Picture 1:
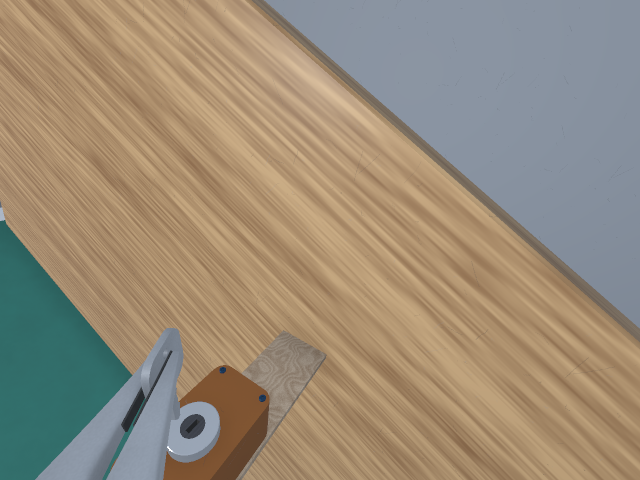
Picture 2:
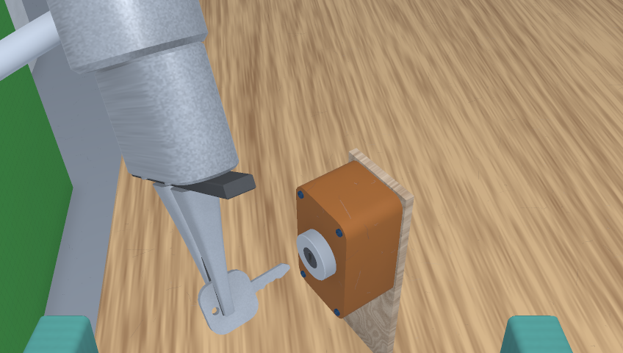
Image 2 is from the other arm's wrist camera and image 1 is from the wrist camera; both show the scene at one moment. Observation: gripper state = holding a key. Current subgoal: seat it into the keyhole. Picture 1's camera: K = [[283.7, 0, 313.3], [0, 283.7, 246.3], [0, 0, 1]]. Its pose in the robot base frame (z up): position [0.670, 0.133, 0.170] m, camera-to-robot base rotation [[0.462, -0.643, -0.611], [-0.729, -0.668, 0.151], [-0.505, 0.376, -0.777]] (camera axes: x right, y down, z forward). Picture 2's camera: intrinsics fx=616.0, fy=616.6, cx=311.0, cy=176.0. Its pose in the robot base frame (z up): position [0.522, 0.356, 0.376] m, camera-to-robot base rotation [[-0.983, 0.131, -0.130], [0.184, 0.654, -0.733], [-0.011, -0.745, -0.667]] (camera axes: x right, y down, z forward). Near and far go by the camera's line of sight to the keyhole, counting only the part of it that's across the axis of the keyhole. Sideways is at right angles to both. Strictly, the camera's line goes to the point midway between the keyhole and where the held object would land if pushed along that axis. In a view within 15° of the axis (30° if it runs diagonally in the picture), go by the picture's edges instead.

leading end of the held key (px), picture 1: (177, 416)
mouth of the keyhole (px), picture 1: (192, 426)
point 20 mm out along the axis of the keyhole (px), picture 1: (189, 404)
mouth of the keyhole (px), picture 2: (310, 257)
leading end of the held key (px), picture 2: (288, 266)
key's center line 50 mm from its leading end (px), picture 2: (205, 315)
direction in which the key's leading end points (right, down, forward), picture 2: [0.79, -0.42, 0.45]
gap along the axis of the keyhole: 15.2 mm
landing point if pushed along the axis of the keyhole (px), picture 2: (312, 253)
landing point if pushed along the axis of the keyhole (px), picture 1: (180, 433)

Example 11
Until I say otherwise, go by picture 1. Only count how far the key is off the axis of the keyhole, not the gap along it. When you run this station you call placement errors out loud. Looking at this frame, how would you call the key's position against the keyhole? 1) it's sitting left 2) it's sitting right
1

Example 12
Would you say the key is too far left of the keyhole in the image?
Yes

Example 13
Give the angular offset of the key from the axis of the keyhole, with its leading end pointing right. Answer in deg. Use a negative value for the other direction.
1.2

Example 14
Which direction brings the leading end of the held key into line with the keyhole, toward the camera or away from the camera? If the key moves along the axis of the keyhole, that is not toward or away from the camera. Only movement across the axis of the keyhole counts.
away

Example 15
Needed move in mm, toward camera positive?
-0.9 mm

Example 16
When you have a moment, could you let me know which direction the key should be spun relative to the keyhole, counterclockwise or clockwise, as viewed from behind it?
Clockwise

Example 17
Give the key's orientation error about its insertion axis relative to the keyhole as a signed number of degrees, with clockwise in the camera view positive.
-30.6°

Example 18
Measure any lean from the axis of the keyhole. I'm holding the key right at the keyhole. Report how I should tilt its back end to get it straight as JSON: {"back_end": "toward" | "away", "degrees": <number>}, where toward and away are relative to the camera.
{"back_end": "toward", "degrees": 2.4}

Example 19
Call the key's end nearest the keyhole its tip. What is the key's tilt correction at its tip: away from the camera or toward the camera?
The tip needs 2.4° away from the camera.
